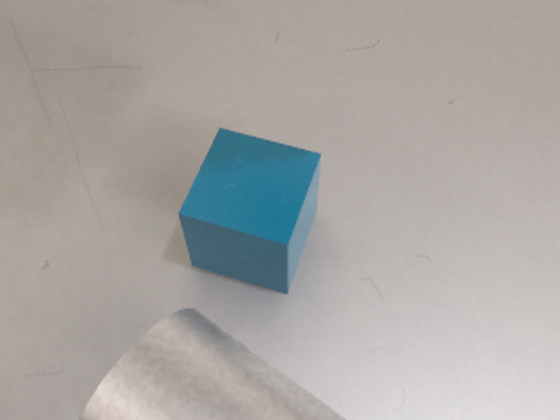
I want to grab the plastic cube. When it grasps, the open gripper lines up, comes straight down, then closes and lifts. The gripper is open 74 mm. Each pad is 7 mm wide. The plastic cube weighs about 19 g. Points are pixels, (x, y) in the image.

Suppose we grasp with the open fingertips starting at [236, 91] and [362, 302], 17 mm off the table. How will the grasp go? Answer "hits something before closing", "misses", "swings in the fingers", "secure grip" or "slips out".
slips out
